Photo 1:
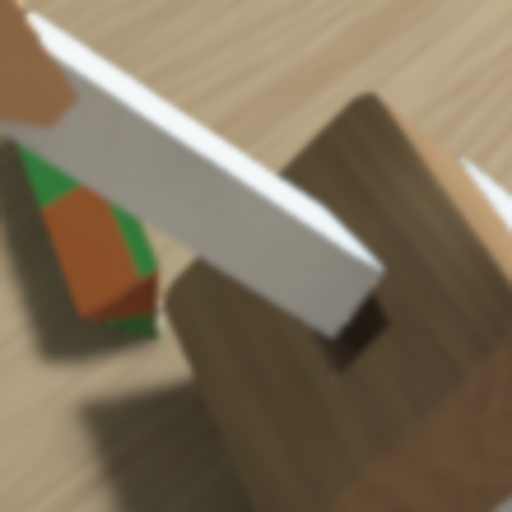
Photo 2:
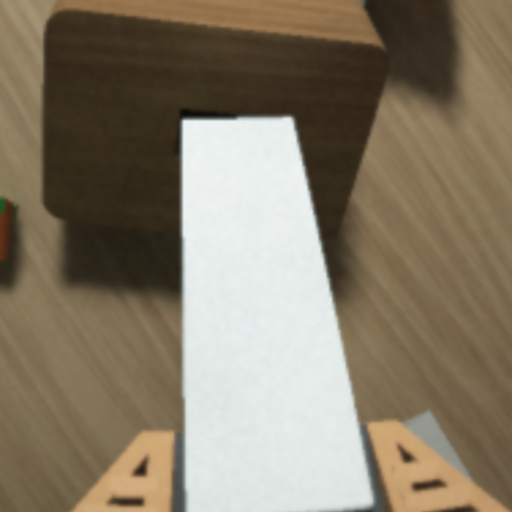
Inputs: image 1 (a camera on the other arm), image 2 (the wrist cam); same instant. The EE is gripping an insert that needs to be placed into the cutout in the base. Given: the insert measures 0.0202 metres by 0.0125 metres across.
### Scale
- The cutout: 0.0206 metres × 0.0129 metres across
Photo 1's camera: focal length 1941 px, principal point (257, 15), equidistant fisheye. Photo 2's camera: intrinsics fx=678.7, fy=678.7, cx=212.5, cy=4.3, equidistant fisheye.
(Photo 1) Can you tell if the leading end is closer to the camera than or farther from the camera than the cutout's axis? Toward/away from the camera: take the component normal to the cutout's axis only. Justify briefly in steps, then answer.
Photo 1: leading end at (330, 273), cutout at (339, 314)
Photo 2: leading end at (236, 144), cutout at (227, 139)
Let g be the gap along the axis, d the offset away from photo 1's camera, and s the offset downward in photo 1
s ≈ -4.2 mm
In photo 1 it looks 4.7 mm out along the axis: 0.78 g + 0.63 d + 0.01 s = 4.7
In photo 2 it looks 1.7 mm across the axis (right is positive): -1.0 d + 0.07 s = 1.7
Solving: g = 7.7 mm, d = -2.0 mm
Final answer: closer
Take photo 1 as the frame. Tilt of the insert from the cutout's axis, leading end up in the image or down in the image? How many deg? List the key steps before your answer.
Leading end at (330, 273)
50 mm back along its center line: (91, 119)
If it were straight, that would be at (98, 106)
The difference has a component of 14.8 px down in the image
At about 7.25 px/mm, that's 14.8 / 7.25 = 2.0 mm
Its back end leans asin(2.0 / 50) = 2° that way, so its leading end points up in the image
Final answer: up, 2 degrees
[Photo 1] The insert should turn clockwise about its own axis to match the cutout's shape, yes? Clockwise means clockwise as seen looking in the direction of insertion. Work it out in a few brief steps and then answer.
Across its leading end, its midline runs from (304, 305) to (355, 241)
Matched to the cutout, that would run from (302, 302) to (357, 244)
So it's rolled about 8° counterclockwise
Final answer: yes
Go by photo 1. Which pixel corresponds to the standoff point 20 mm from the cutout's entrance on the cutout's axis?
(254, 254)
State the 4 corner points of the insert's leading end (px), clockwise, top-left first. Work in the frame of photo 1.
(326, 212), (386, 273), (333, 338), (277, 274)
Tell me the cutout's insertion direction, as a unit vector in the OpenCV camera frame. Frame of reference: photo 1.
[0.66, 0.54, 0.53]
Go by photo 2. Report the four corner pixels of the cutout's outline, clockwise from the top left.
(180, 108), (282, 118), (271, 168), (173, 159)
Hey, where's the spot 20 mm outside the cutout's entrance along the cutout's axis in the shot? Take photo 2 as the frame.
(231, 204)
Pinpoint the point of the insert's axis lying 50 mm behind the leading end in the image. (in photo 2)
(260, 367)
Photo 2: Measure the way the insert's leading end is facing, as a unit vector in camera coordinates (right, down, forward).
[-0.04, -0.45, 0.89]
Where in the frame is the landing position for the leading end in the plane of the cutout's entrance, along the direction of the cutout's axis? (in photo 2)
(234, 121)
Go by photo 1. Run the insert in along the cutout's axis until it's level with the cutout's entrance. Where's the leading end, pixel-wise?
(362, 296)
